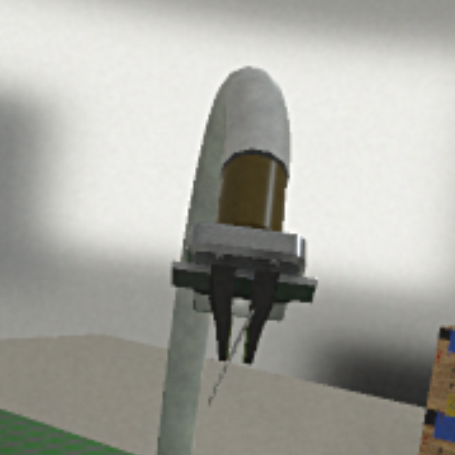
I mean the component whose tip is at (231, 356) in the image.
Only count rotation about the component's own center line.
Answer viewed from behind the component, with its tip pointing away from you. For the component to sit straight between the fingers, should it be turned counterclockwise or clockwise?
clockwise
